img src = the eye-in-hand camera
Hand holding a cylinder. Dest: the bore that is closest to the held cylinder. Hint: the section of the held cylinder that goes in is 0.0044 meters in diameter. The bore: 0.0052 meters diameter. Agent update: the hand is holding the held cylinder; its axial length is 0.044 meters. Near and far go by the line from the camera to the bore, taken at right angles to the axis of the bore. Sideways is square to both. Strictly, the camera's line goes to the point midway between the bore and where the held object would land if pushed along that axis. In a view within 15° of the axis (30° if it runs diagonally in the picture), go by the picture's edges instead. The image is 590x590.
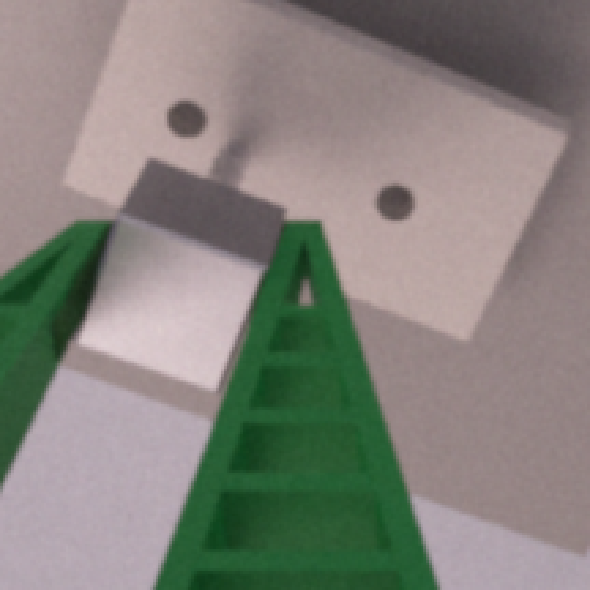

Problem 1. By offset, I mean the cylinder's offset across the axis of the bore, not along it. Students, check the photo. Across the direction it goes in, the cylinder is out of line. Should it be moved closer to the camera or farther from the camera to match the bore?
Closer
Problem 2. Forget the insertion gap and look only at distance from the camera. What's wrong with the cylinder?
Too far from the camera.
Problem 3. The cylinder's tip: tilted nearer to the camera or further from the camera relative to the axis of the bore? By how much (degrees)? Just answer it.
Nearer, 1°
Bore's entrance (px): (186, 119)
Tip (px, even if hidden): (234, 154)
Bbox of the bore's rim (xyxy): [166, 100, 207, 138]
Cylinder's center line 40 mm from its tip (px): (176, 291)
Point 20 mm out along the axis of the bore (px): (158, 176)
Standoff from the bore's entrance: 1.3 mm
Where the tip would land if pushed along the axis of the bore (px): (236, 151)
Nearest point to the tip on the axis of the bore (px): (185, 122)
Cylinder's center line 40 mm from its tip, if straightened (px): (183, 289)
